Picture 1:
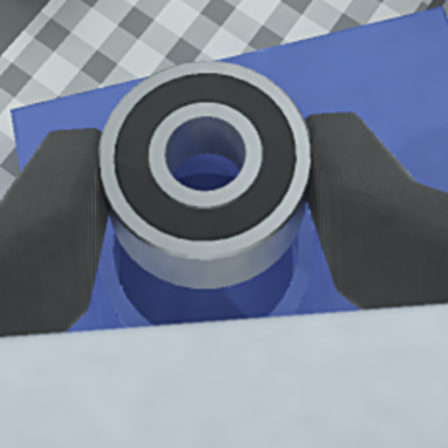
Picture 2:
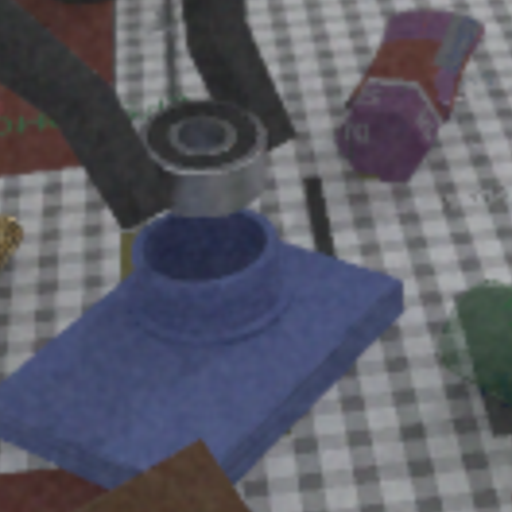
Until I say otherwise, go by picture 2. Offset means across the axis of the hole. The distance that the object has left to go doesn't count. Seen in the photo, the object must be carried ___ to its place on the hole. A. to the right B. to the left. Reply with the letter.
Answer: B
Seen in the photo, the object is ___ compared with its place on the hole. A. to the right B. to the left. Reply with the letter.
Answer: A
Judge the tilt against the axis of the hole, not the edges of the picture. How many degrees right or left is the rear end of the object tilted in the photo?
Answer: 5° right.
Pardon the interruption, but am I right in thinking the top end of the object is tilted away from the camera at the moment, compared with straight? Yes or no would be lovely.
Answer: No
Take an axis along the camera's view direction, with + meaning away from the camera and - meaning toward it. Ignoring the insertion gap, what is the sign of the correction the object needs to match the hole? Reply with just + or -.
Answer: +
